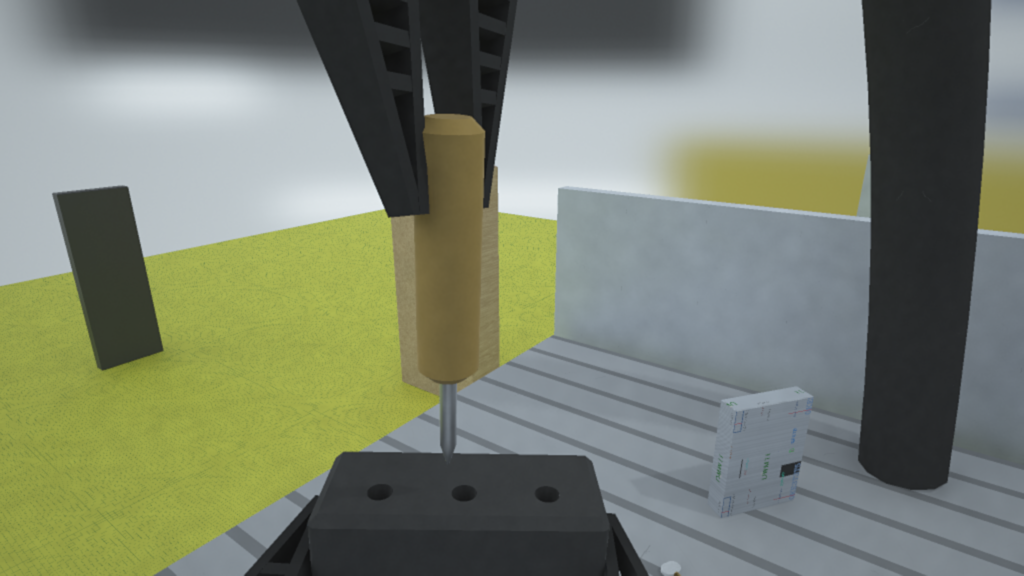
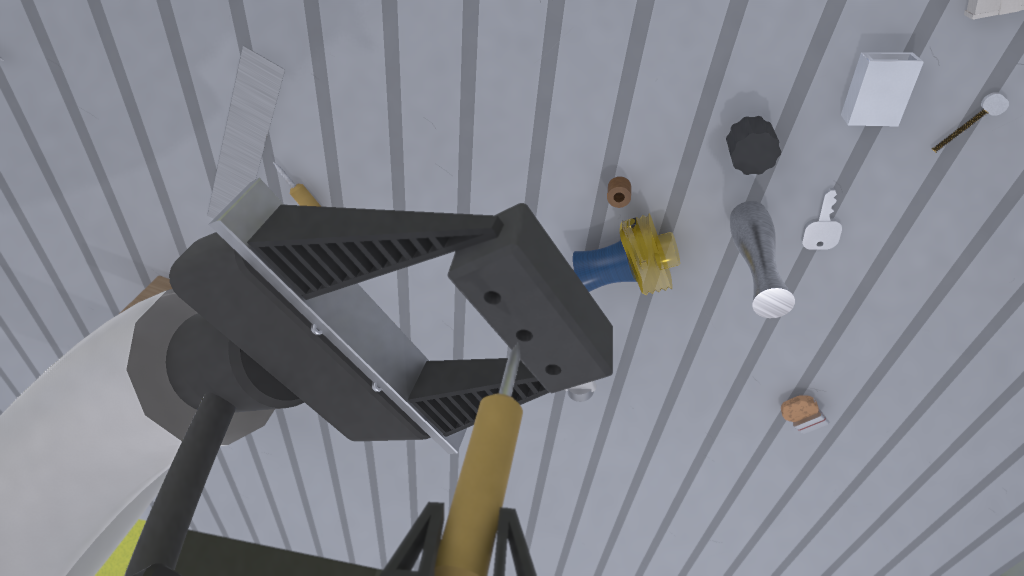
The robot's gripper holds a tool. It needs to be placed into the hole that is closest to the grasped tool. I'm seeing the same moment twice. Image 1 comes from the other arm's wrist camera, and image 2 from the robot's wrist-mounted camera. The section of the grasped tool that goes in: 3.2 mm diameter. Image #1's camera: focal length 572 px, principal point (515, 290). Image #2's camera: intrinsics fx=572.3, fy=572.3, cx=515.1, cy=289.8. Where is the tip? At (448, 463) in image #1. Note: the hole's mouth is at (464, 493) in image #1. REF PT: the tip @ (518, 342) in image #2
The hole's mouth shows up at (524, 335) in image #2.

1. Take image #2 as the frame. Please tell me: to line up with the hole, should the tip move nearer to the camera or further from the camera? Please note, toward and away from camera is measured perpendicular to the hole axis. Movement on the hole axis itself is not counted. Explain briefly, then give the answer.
Image #2: tip at (518, 342), hole at (524, 335)
Image #1: tip at (448, 463), hole at (464, 493)
Let g be the gap along the axis, d the offset away from image #2's camera, and s the offset to the right in image #2
s ≈ -1.4 mm
In image #2 it looks 2.3 mm out along the axis: 0.72 g + 0.69 d = 2.3
In image #1 it looks 5.5 mm out along the axis: 0.79 g - 0.41 d + 0.46 s = 5.5
Solving: g = 6.2 mm, d = -3.1 mm
Answer: Further

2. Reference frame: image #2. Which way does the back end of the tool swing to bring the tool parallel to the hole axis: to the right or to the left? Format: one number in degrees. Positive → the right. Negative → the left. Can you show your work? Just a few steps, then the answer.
Tip at (518, 342)
50 mm back along its center line: (475, 512)
If it were straight, that would be at (489, 510)
The difference has a component of 13.5 px to the left
At about 4.58 px/mm, that's 13.5 / 4.58 = 2.9 mm
Its back end leans asin(2.9 / 50) = 3° that way, so its tip points to the right
Answer: 3

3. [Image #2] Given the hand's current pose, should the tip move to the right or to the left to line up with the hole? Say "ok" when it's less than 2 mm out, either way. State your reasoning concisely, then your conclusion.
Tip at (518, 342), hole at (524, 335)
Gap along the axis ≈ 6.2 mm
Pushed straight in, it lands at (520, 327)
Its miss has a component of 4.8 px to the left
Scale that way ≈ 3.43 px/mm
Offset = 4.8 / 3.43 = 1.4 mm
Answer: ok
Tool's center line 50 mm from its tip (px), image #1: (448, 217)
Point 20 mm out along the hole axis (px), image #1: (466, 404)
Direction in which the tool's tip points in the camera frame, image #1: [-0.05, 0.92, 0.39]
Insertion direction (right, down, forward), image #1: [-0.05, 0.95, 0.32]
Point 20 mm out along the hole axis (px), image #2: (515, 389)
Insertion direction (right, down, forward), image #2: [0.13, -0.66, 0.74]
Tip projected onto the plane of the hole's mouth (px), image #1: (447, 490)

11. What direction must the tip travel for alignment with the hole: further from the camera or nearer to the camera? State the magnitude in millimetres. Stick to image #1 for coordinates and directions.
Nearer, 1.0 mm
